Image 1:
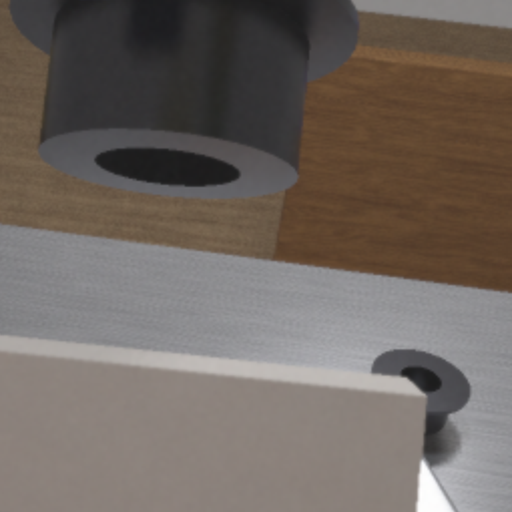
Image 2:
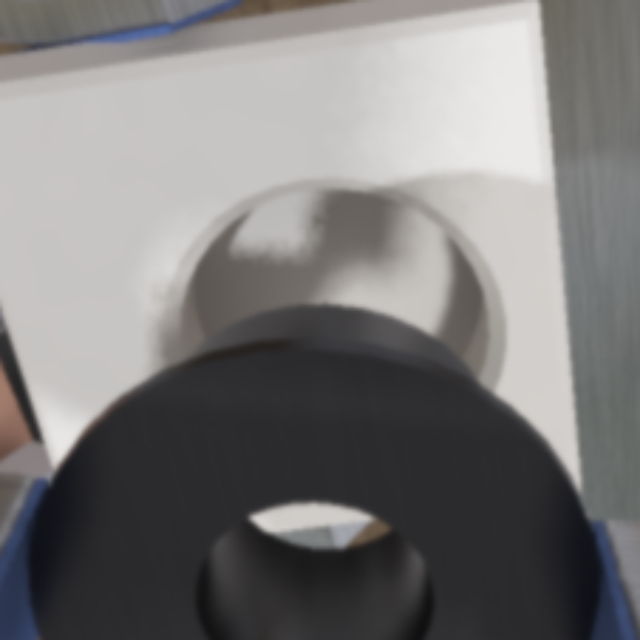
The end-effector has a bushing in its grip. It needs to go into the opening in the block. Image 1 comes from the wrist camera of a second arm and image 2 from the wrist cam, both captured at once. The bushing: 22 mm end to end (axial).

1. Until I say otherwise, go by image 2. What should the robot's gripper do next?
It's lined up and straight, so push it straight in.
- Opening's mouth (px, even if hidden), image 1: [145, 359]
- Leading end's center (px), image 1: [167, 168]
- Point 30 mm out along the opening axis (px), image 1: [168, 147]
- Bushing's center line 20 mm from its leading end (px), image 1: [182, 32]
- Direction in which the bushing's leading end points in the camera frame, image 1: [-0.11, 0.99, -0.10]
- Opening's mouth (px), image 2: [334, 343]
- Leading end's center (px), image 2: [325, 465]
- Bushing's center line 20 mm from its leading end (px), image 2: [315, 591]
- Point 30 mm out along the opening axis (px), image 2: [324, 480]
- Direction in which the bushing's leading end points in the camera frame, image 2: [0.00, -0.47, 0.88]
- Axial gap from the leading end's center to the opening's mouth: 27.0 mm
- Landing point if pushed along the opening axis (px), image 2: [335, 344]
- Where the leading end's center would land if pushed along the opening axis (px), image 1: [147, 359]
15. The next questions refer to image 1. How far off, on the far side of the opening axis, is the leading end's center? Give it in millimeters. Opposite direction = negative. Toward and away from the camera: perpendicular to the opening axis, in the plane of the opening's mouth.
0.0
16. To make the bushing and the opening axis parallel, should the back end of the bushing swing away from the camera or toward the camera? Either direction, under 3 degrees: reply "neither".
neither
